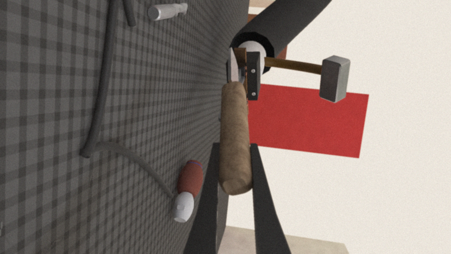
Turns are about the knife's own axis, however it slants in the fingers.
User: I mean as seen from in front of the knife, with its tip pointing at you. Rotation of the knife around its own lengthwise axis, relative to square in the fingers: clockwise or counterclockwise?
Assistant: clockwise
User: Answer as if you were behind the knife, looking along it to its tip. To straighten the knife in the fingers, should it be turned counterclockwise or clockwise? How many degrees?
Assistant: clockwise, 20°
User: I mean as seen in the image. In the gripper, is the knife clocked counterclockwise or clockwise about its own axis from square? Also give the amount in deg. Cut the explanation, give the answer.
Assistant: counterclockwise, 20°
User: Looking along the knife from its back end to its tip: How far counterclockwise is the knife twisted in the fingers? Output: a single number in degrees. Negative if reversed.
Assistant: 20
